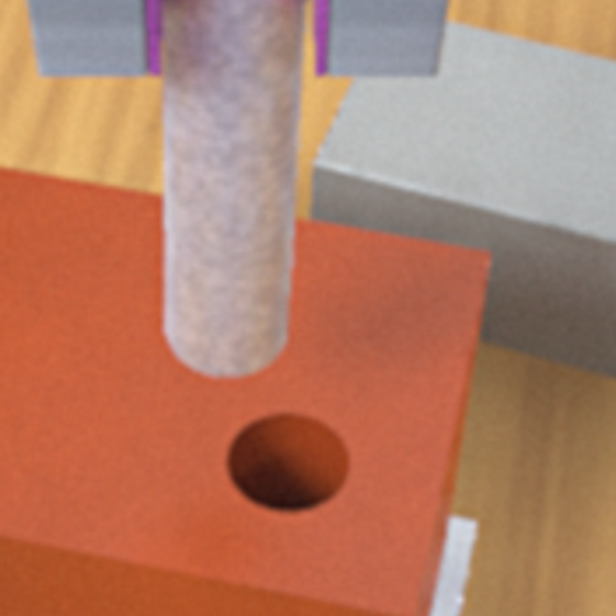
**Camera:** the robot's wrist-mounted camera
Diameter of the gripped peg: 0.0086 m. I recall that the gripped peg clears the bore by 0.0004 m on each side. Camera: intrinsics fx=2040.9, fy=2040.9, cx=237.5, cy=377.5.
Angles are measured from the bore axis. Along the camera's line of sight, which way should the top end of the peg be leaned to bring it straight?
Away from the camera
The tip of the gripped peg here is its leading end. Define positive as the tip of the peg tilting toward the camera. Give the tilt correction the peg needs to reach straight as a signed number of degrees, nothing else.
2
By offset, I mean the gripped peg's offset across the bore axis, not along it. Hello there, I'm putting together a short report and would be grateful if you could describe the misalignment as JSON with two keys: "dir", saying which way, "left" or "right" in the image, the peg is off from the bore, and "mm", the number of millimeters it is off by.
{"dir": "left", "mm": 4.7}
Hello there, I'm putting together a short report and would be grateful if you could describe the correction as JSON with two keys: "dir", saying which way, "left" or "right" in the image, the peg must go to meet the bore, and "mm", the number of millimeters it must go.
{"dir": "right", "mm": 4.7}
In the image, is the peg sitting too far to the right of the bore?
No
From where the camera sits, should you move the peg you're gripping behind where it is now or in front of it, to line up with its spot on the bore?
In front
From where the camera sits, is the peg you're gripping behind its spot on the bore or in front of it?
Behind
